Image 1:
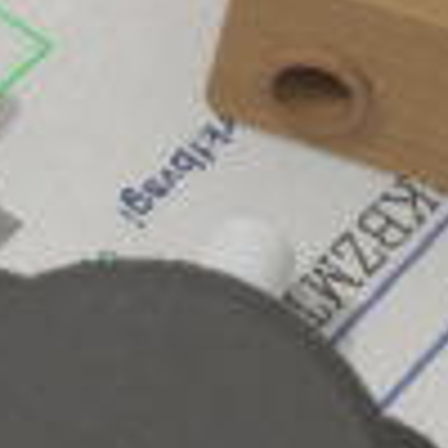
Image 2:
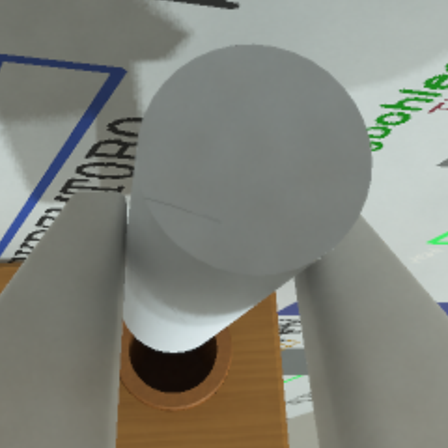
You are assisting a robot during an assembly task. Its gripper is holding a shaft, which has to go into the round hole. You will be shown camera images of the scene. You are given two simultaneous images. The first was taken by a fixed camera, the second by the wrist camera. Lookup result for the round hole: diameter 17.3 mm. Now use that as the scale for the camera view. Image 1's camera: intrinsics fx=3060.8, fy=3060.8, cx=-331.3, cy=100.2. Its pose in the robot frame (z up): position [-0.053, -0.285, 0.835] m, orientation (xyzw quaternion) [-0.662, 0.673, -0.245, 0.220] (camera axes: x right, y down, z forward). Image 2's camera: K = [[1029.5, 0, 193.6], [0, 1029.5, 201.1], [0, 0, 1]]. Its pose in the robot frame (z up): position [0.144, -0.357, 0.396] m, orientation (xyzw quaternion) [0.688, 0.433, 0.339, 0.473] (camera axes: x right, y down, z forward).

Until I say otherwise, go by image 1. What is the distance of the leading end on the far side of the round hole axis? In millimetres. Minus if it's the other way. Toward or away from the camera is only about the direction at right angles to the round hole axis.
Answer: 0.0

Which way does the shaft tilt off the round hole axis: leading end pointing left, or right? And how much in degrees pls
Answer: right, 4 degrees

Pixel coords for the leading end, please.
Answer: (253, 251)

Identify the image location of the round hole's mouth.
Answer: (312, 95)

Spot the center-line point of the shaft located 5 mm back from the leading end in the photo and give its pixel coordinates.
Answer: (245, 268)

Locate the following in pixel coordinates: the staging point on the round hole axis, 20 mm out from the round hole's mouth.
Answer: (285, 168)

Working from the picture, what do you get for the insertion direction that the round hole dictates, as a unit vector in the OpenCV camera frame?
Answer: [0.39, -0.71, 0.58]

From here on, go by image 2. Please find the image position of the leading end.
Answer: (173, 297)

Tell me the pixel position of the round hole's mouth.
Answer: (172, 348)

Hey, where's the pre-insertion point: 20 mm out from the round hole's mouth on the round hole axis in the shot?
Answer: (172, 327)

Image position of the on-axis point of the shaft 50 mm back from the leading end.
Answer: (203, 246)

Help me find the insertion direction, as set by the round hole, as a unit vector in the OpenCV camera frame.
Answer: [-0.02, 0.32, 0.95]

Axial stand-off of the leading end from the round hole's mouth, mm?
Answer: 42.3 mm

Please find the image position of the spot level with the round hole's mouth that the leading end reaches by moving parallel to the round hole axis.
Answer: (173, 348)

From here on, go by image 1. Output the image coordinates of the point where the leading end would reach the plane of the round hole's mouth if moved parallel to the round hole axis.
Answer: (311, 95)
